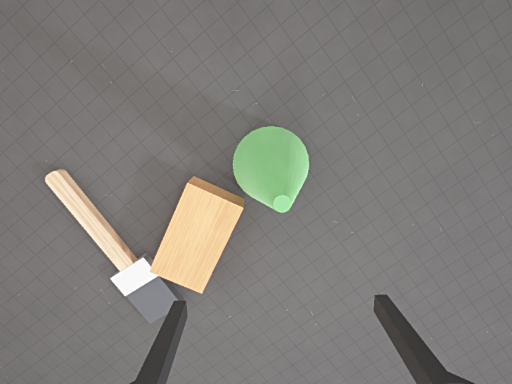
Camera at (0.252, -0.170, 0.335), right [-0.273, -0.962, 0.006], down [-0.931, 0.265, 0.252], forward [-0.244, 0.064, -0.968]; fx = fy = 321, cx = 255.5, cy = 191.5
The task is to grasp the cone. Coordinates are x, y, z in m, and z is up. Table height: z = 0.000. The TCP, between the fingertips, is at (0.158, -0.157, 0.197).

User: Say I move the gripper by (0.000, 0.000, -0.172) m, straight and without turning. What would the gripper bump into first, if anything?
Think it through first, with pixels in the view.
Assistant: Path of the gripper's tip: (280, 306) to (266, 204)
Height above the table: 0.197 m to 0.025 m
After 0.166 m, a finger hits the block at (220, 212).
Answer: The block
